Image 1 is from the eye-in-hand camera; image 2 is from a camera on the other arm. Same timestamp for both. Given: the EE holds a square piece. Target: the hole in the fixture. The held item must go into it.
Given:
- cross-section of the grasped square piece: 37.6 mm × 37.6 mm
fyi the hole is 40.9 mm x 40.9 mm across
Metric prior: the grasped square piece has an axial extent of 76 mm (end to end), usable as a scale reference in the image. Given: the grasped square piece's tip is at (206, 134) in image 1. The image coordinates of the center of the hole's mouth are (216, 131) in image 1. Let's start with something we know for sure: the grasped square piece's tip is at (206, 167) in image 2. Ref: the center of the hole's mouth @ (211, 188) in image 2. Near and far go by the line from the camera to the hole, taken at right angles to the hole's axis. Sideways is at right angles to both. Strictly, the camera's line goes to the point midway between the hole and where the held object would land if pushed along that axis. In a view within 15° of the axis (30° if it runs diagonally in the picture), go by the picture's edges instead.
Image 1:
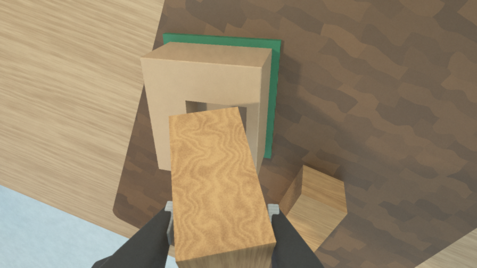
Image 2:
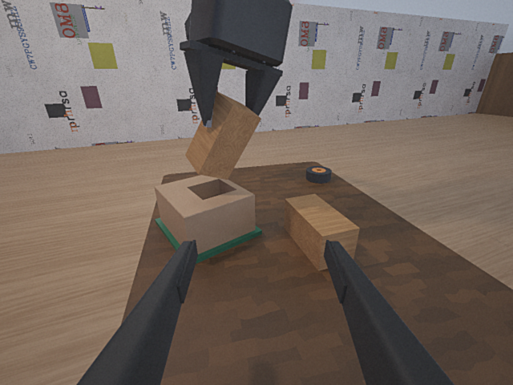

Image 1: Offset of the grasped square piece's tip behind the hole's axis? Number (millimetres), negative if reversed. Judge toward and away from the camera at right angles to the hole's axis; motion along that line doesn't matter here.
-9.4
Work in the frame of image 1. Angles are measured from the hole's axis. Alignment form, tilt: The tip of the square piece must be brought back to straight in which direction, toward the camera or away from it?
The tip must be brought back 3.8° away from the camera.
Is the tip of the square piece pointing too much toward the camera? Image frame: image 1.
Yes
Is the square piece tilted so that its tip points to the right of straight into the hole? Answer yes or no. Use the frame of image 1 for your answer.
no
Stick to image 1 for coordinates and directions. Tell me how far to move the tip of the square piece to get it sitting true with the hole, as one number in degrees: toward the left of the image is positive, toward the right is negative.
-30.2°
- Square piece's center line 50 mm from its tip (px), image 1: (219, 211)
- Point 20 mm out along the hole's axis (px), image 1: (206, 147)
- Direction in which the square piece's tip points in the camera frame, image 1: [-0.19, -0.74, 0.65]
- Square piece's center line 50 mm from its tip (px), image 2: (226, 127)
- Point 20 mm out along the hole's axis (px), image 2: (210, 171)
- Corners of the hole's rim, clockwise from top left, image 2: (186, 187), (218, 178), (237, 189), (202, 200)
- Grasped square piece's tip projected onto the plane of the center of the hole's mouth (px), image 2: (208, 185)
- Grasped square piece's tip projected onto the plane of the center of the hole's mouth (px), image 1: (217, 118)
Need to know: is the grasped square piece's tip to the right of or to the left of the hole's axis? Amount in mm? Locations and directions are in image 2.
Left, 3.5 mm
